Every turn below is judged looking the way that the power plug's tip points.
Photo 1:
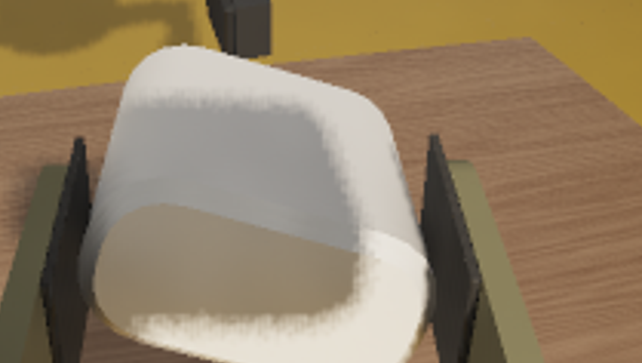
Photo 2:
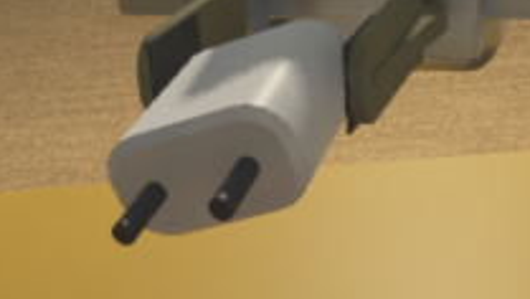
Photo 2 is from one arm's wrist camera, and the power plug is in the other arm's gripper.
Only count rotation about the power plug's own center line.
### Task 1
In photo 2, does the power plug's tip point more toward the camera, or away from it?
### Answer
Toward
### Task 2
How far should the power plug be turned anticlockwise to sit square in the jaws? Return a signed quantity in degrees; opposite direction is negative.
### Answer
18
